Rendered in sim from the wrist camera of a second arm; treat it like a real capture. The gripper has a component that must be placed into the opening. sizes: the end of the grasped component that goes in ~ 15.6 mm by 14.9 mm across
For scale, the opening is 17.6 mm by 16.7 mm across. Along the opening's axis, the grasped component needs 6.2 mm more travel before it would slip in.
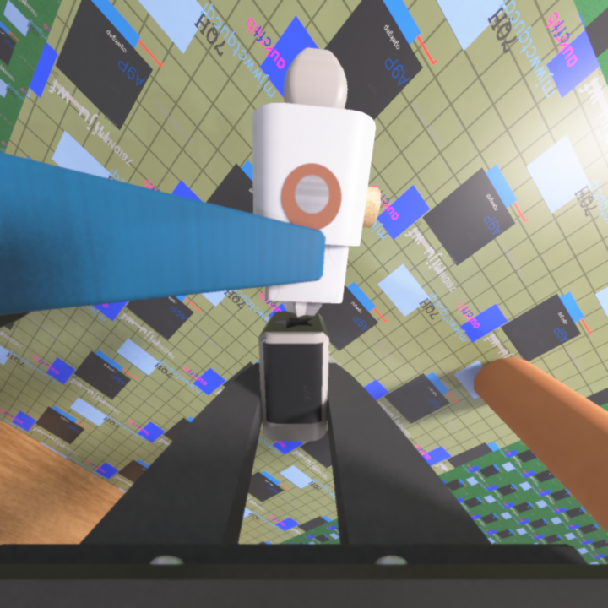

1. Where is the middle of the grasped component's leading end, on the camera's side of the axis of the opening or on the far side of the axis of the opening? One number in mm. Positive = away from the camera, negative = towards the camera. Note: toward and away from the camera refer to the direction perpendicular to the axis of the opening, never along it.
-7.8

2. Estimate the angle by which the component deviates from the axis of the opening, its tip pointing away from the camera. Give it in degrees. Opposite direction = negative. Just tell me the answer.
6

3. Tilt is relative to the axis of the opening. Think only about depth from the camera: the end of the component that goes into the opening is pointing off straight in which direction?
Away from the camera

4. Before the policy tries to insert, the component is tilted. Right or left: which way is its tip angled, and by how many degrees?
Left, 3 degrees

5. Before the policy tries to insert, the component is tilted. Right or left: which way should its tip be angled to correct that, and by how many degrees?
Right, 3 degrees
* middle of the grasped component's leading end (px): [301, 312]
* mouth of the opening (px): [295, 321]
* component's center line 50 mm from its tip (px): [310, 157]
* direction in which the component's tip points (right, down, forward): [-0.06, 0.95, 0.30]
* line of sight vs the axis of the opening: 73°
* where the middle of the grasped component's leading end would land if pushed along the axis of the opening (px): [301, 327]
